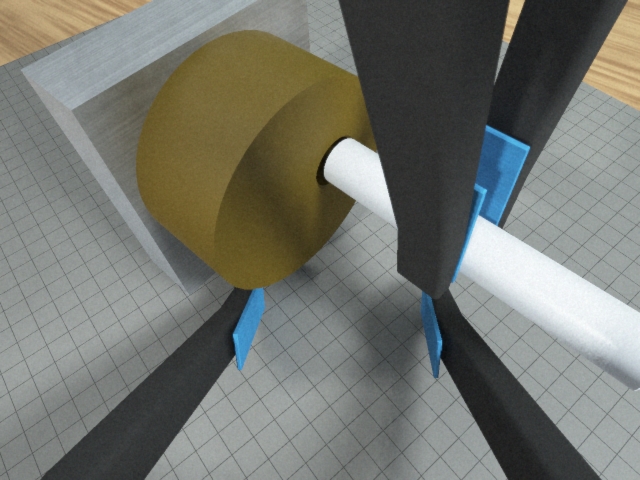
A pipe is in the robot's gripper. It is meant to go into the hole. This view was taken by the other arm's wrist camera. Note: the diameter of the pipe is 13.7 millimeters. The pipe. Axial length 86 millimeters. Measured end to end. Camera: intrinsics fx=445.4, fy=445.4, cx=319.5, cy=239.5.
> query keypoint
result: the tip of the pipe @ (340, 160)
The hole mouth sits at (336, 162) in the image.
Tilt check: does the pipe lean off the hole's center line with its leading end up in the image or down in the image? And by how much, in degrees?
1 deg up
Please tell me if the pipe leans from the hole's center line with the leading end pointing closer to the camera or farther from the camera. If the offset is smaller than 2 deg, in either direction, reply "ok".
farther
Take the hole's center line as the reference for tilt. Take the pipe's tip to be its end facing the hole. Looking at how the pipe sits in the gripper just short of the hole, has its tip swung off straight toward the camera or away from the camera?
Its tip has swung 3° away from the camera.
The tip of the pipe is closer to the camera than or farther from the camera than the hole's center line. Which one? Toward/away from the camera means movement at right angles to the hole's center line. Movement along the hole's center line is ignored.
closer
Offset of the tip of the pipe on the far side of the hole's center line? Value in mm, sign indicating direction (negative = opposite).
-2.0
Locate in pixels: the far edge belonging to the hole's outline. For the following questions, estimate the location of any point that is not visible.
(346, 168)
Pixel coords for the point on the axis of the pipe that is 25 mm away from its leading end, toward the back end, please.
(410, 205)
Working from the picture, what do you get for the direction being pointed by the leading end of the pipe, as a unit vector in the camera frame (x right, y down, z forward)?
[-0.70, -0.55, 0.45]
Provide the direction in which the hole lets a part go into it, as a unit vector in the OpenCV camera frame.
[-0.74, -0.53, 0.40]
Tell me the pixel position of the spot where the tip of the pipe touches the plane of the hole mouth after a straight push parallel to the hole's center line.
(335, 157)
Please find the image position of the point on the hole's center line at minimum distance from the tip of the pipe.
(341, 166)
